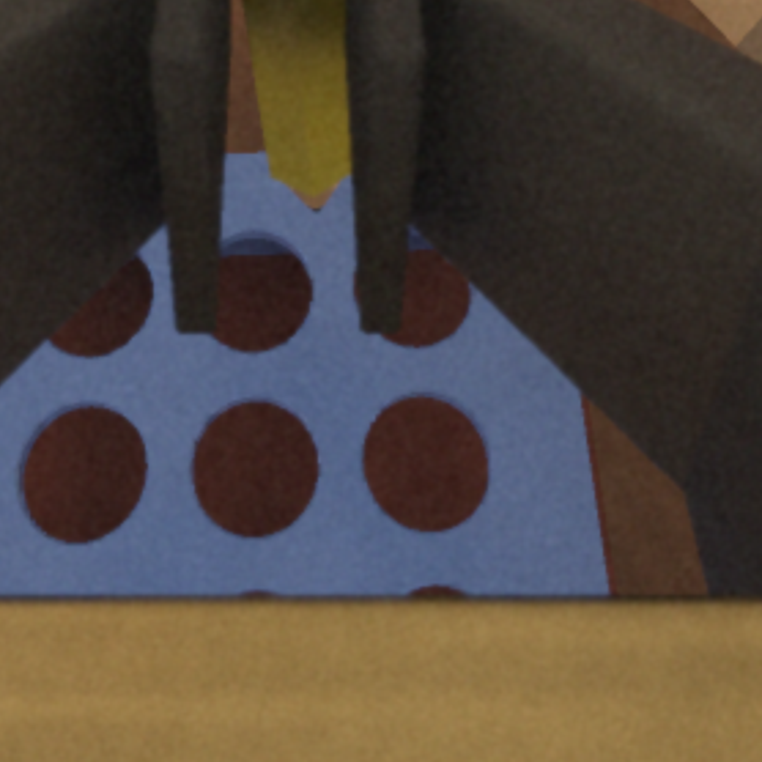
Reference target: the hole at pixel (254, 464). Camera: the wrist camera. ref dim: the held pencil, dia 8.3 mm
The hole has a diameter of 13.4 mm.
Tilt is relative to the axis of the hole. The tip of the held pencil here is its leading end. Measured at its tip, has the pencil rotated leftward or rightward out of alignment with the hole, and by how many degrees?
Rightward, 2.9°
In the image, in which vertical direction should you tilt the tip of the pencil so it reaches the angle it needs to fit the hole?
Up
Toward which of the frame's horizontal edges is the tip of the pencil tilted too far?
Toward the bottom edge
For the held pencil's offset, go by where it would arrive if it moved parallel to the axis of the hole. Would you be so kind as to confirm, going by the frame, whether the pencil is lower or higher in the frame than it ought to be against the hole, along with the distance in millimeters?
Higher, 18 mm
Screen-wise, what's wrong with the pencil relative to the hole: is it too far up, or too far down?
It's too far up on the screen.
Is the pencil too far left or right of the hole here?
right
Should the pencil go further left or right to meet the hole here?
left
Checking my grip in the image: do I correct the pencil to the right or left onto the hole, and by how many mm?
Left, 6 mm
